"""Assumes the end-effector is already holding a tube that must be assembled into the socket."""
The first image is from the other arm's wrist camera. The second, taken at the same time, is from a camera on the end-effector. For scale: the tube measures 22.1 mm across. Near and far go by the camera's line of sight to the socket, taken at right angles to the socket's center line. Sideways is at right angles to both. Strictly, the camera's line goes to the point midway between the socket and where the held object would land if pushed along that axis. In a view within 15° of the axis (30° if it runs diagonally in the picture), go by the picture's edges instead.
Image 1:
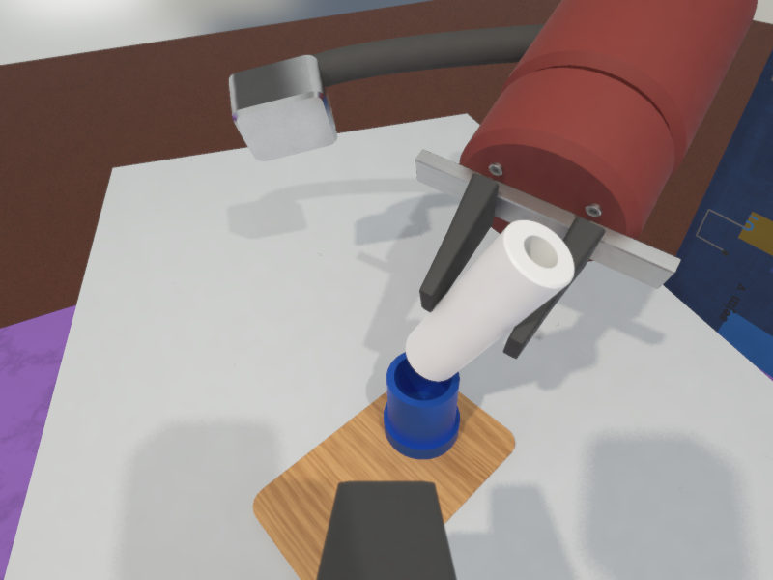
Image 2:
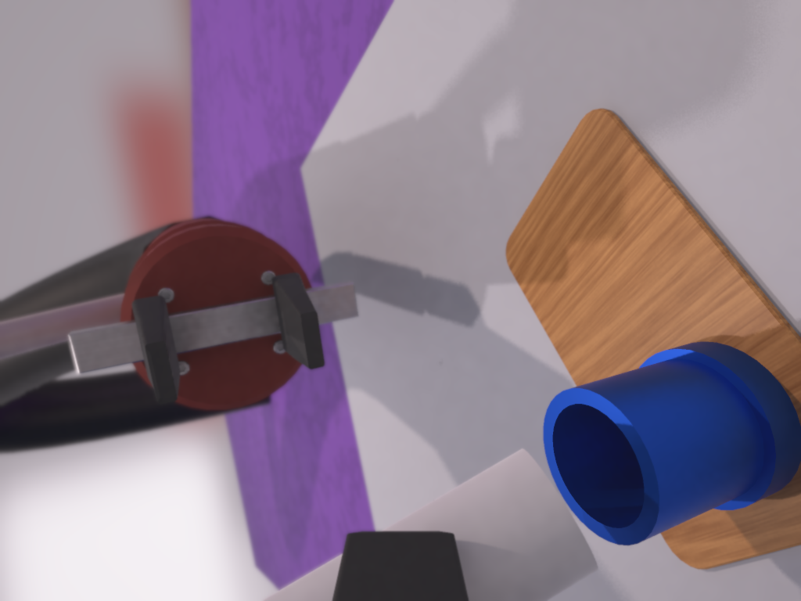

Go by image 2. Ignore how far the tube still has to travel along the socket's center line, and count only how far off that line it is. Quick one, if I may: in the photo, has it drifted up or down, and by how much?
Down, 4.3 mm
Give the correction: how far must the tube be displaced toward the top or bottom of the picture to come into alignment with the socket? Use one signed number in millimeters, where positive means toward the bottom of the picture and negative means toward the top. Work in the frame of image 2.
-4.3 mm
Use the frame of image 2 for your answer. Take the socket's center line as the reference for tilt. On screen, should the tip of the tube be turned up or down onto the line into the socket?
down
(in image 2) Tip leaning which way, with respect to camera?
Toward the camera.
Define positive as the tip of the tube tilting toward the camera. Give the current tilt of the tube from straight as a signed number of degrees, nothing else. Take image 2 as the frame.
26
